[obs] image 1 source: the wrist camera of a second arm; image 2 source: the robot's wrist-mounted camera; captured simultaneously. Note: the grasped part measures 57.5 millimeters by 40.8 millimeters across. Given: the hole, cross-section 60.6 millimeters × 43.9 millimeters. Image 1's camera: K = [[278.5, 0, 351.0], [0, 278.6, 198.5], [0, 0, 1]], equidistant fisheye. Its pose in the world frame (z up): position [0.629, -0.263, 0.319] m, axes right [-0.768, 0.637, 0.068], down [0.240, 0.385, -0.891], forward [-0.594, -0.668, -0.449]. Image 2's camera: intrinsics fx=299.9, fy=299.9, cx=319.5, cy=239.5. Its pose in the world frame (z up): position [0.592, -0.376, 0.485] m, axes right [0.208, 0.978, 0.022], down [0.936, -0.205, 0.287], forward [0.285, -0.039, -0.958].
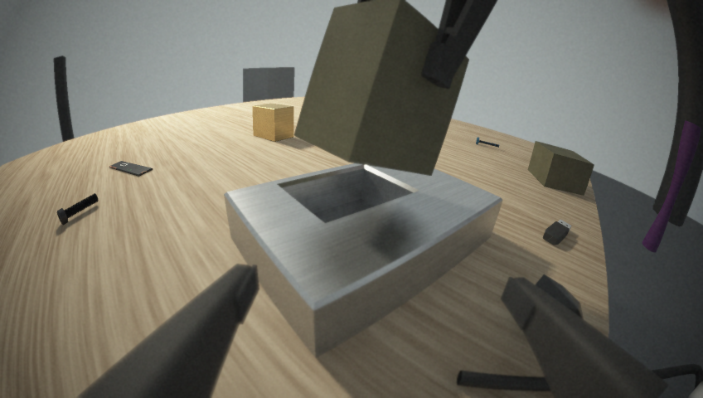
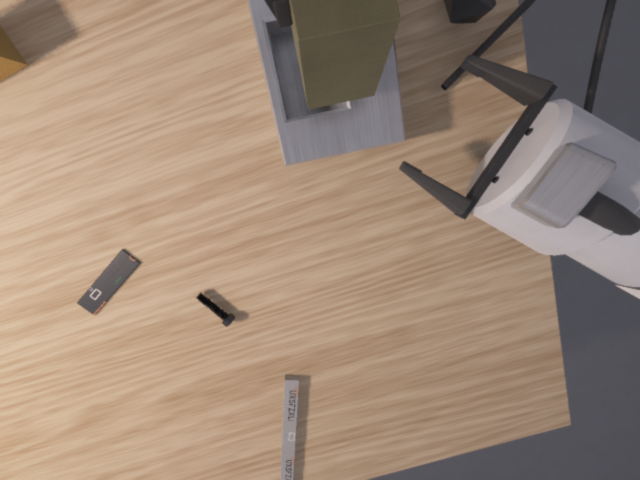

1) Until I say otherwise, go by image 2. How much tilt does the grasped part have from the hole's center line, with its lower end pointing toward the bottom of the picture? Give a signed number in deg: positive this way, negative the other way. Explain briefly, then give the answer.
Lower end at [331, 56]
30 mm back along its center line: [332, 20]
If it were straight, that would be at [335, 38]
The difference has a component of 19.1 px toward the top of the picture
At about 2.29 px/mm, that's 19.1 / 2.29 = 8.3 mm
Its top leans asin(8.3 / 30) = 16° that way, so its lower end points toward the bottom of the picture
Final answer: +16
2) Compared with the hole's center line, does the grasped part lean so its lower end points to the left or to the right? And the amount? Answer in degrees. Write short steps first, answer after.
Lower end at [331, 56]
30 mm back along its center line: [332, 20]
If it were straight, that would be at [335, 38]
The difference has a component of 2.4 px to the left
At about 1.97 px/mm, that's 2.4 / 1.97 = 1.2 mm
Its top leans asin(1.2 / 30) = 2° that way, so its lower end points to the right
Final answer: 2 degrees right
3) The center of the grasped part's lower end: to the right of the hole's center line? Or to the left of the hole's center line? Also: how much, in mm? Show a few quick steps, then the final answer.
Lower end at [331, 56], hole at [307, 65]
Gap along the axis ≈ 22.7 mm
Pushed straight in, it lands at [329, 66]
Its miss has a component of 22.0 px to the right
Scale that way ≈ 1.48 px/mm
Offset = 22.0 / 1.48 = 14.9 mm
Final answer: 14.9 mm right
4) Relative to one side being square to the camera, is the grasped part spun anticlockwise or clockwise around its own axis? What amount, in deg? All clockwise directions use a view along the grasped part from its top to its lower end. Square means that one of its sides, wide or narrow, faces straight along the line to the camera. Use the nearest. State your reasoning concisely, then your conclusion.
Across its lower end, its midline runs from [298, 63] to [365, 49]
Square to the camera, that would run from [298, 55] to [365, 56]
So it's rolled about 13° anticlockwise
Final answer: 13 degrees anticlockwise
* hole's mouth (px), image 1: [349, 187]
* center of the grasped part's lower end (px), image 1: [366, 155]
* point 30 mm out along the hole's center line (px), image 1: [353, 133]
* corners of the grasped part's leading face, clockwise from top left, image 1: [293, 135], [376, 152], [431, 176], [348, 162]
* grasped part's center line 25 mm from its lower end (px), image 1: [382, 105]
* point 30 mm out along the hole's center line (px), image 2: [306, 51]
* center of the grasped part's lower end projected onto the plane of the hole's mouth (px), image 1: [362, 198]
